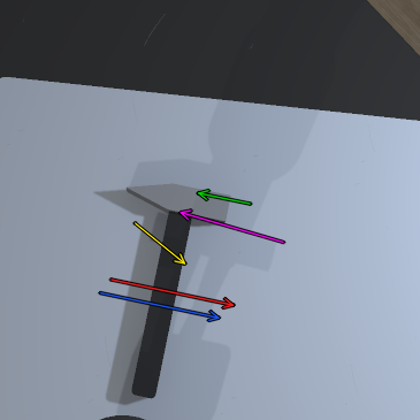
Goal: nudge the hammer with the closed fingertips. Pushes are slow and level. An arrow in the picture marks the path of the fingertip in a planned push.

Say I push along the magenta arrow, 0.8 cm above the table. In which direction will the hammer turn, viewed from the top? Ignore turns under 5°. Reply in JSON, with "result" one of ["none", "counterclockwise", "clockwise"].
{"result": "none"}
